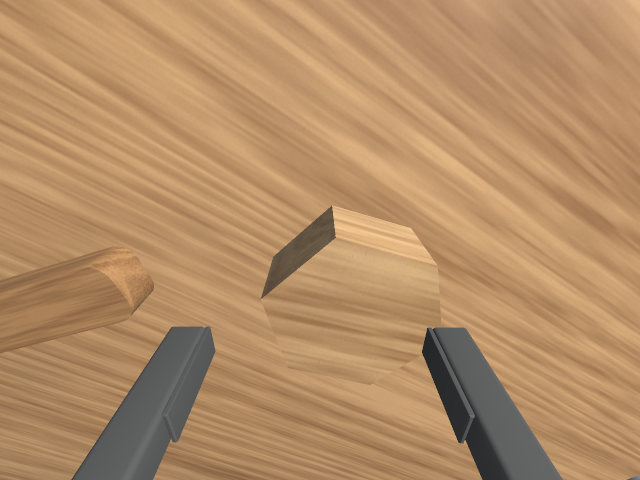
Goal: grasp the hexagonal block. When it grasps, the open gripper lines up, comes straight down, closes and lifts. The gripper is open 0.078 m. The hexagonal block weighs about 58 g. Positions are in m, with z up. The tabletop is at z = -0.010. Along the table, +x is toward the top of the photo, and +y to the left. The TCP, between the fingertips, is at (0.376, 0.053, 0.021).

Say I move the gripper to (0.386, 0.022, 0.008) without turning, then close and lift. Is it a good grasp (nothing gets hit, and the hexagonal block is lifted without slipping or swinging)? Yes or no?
No
